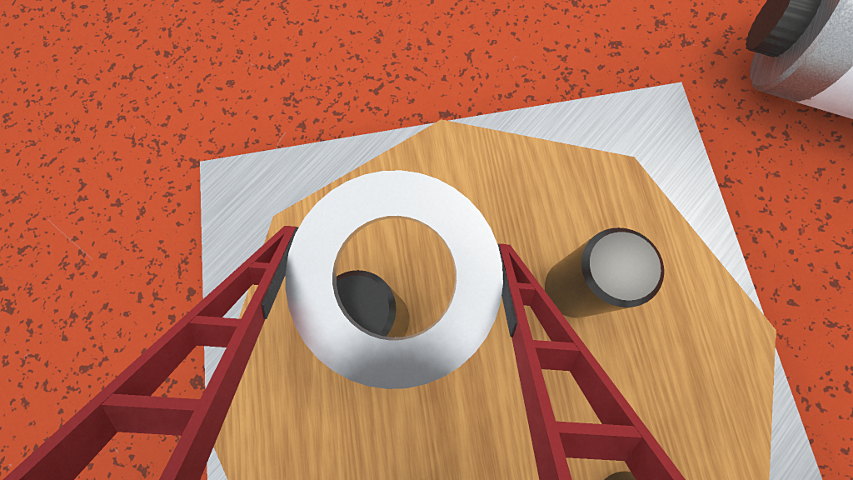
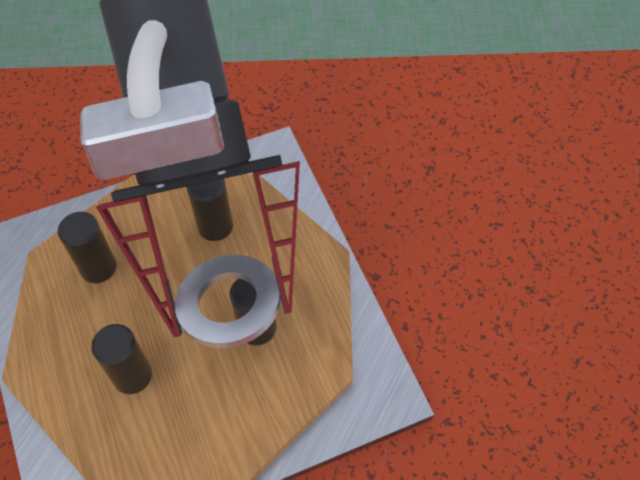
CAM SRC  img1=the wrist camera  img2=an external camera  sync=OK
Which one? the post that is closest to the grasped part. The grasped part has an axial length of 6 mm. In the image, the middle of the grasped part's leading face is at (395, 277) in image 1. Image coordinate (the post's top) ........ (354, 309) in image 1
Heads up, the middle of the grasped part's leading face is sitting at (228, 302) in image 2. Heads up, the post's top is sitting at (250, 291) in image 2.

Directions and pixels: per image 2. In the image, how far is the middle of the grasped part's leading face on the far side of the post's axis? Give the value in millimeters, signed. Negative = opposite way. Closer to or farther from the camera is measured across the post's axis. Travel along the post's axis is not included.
-9
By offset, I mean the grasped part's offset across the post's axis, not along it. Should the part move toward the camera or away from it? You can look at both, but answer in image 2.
away
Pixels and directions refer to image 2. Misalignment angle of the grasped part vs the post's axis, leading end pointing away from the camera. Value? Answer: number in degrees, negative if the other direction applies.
-9
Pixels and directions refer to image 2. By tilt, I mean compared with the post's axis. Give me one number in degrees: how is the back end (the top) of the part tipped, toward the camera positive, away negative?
-9°
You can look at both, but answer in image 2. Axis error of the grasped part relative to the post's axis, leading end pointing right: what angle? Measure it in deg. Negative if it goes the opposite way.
4
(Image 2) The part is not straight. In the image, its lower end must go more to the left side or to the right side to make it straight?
left
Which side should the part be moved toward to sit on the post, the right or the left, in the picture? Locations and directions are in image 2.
right
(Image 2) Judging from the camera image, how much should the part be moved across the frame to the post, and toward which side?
14 mm toward the right
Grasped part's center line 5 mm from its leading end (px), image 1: (394, 277)
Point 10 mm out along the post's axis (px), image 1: (347, 306)
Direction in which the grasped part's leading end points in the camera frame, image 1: [-0.02, 0.09, 1.00]
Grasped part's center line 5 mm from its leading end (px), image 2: (227, 298)
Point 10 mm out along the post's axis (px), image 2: (248, 284)
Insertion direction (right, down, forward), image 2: [0.01, 0.50, 0.86]
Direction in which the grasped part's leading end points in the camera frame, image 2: [0.11, 0.61, 0.78]
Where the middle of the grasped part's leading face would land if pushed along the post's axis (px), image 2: (230, 309)
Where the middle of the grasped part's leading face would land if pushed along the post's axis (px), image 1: (398, 281)
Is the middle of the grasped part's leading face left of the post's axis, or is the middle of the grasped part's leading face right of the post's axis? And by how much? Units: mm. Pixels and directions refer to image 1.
14 mm right
